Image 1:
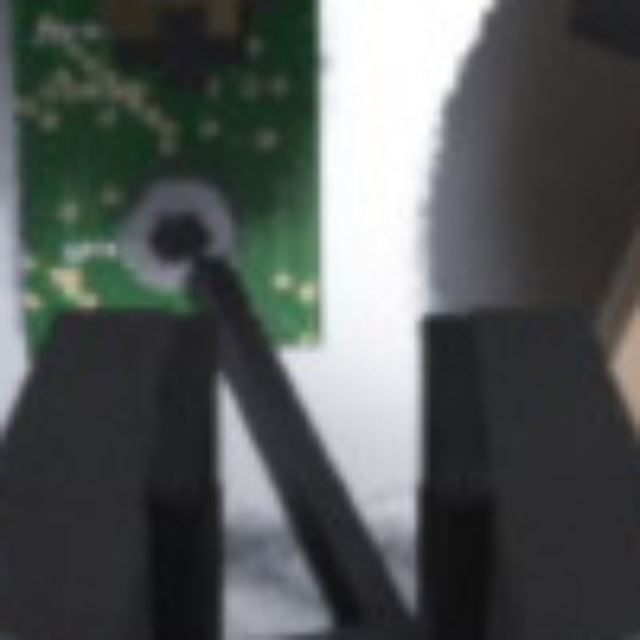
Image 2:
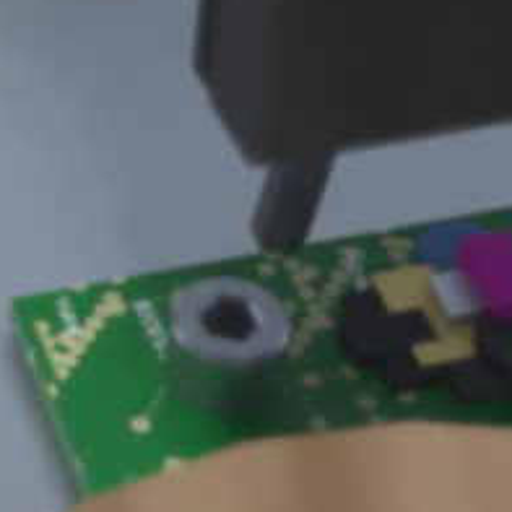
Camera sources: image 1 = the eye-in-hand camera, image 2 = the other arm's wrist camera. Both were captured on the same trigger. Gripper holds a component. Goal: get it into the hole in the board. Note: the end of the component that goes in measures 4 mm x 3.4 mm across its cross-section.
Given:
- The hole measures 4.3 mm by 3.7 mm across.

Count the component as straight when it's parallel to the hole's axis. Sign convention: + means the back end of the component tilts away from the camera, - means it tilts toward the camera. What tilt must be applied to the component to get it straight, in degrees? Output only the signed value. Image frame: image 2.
+9
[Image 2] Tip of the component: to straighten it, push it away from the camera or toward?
Toward
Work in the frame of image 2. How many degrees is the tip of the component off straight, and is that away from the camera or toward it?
9°, away from the camera
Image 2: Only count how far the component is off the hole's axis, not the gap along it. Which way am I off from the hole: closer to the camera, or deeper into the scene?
Closer to the camera.
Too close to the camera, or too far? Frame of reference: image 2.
Too close.
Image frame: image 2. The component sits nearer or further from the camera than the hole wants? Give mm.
Nearer, 0.8 mm.
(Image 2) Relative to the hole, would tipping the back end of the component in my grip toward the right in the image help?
No
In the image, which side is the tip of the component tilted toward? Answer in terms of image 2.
Left
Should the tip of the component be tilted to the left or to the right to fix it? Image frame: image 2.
The tip should be tilted to the right.
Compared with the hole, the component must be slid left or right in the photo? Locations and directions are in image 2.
Left
